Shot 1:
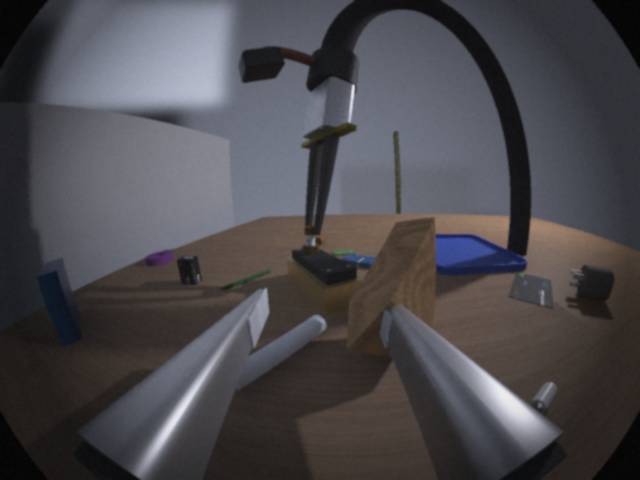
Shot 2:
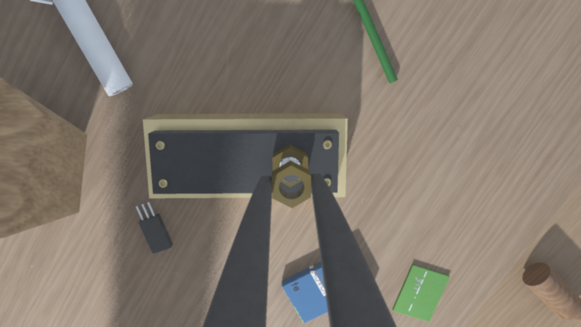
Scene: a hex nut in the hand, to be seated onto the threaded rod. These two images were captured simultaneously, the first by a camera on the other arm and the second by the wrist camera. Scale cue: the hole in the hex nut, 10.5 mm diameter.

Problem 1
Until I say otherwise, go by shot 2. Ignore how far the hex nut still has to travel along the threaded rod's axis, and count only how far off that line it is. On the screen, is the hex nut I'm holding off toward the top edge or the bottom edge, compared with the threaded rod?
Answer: bottom
